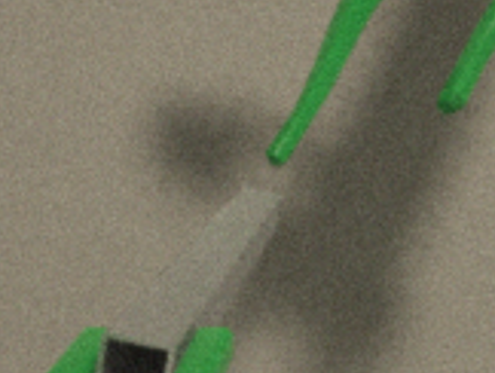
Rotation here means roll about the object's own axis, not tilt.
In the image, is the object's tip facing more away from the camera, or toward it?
Away
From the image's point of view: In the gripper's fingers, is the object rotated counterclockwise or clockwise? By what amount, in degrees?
12° clockwise
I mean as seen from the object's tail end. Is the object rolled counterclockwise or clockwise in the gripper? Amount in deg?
12° clockwise
